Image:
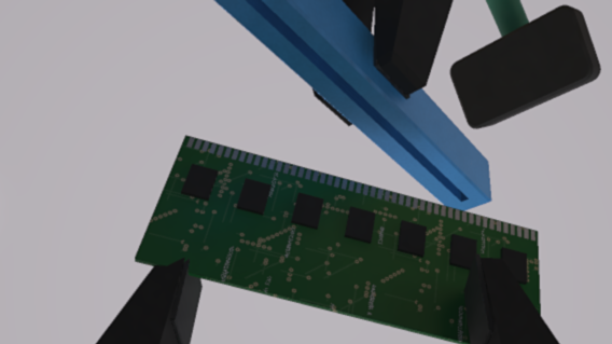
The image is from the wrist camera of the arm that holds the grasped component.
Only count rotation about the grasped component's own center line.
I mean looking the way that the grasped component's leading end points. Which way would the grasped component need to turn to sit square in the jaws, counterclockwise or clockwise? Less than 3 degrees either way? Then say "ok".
Counterclockwise
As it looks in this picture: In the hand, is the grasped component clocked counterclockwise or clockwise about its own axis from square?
Clockwise
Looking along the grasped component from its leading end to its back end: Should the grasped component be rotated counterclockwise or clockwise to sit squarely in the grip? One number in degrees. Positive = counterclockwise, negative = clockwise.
-12
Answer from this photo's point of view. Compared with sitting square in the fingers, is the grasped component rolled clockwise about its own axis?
Yes
